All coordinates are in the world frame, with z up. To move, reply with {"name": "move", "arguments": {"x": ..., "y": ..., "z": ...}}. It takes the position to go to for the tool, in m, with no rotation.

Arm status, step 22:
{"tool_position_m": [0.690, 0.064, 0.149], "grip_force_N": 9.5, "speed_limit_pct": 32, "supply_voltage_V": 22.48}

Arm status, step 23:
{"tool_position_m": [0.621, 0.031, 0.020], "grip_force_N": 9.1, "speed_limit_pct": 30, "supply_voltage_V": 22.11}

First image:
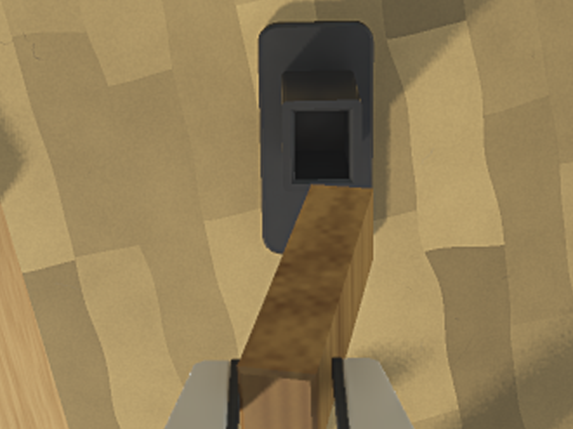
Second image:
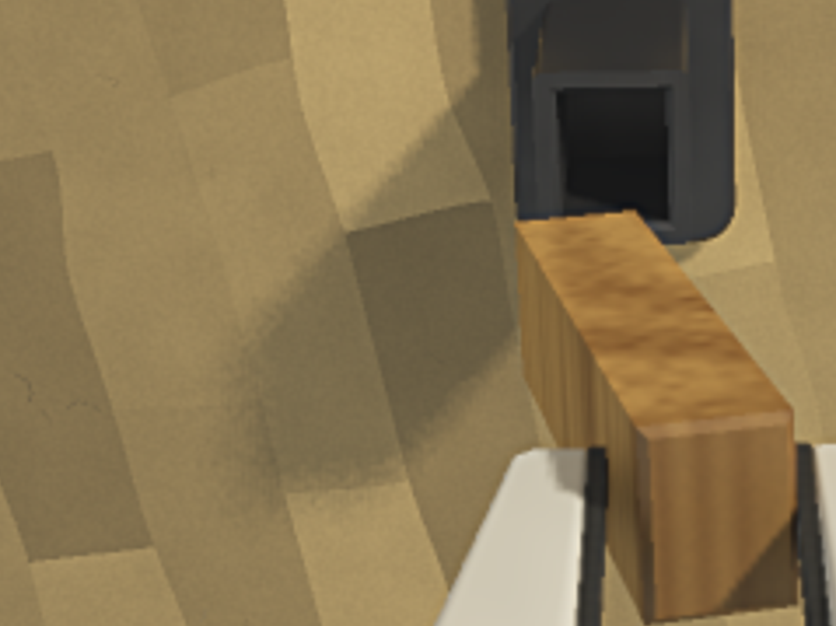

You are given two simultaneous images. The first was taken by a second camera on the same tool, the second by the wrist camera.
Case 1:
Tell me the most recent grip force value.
9.1 N

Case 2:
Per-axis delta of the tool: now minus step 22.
[-0.069, -0.033, -0.129]
